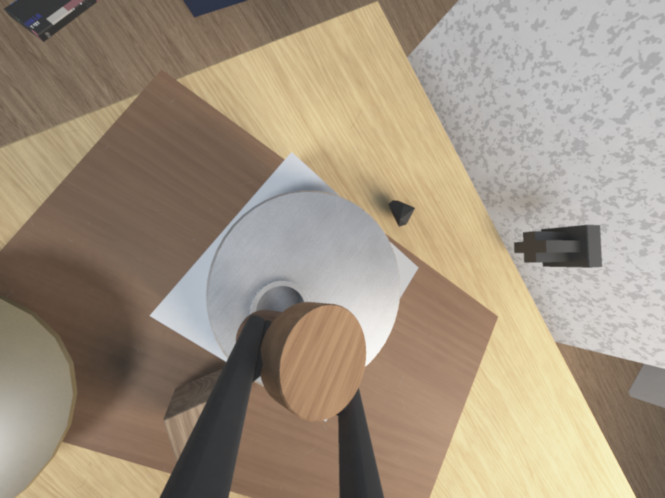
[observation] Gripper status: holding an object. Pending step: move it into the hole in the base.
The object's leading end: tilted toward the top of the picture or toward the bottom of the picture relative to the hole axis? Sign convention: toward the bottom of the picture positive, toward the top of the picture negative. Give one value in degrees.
4

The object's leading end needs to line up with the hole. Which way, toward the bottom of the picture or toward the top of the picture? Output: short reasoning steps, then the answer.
Leading end at [262, 337], hole at [281, 310]
Gap along the axis ≈ 14.6 mm
Pushed straight in, it lands at [259, 330]
Its miss has a component of 17.8 px toward the bottom of the picture
Scale that way ≈ 1.84 px/mm
Offset = 17.8 / 1.84 = 9.7 mm
Final answer: Up

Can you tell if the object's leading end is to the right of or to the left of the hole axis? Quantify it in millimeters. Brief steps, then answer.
Leading end at [262, 337], hole at [281, 310]
Gap along the axis ≈ 14.6 mm
Pushed straight in, it lands at [259, 330]
Its miss has a component of 22.2 px left
Scale that way ≈ 1.85 px/mm
Offset = 22.2 / 1.85 = 12.0 mm
Final answer: Left, 12.0 mm

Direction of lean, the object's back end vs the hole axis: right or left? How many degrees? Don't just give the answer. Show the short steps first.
Leading end at [262, 337]
50 mm back along its center line: [323, 358]
If it were straight, that would be at [282, 377]
The difference has a component of 43.1 px right
At about 2.92 px/mm, that's 43.1 / 2.92 = 14.8 mm
Its back end leans asin(14.8 / 50) = 17° that way, so its leading end points left
Final answer: Right, 17°

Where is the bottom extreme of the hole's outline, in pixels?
[281, 335]

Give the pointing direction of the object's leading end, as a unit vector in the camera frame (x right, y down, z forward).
[-0.62, 0.10, 0.77]

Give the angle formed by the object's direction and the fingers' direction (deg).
54°

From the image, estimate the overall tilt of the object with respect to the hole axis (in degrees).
18°
